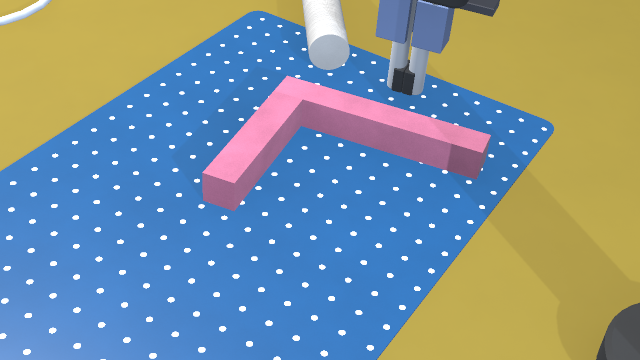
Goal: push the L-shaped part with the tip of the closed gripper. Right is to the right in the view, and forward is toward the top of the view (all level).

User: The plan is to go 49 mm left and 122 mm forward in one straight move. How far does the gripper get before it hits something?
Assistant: About 83 mm
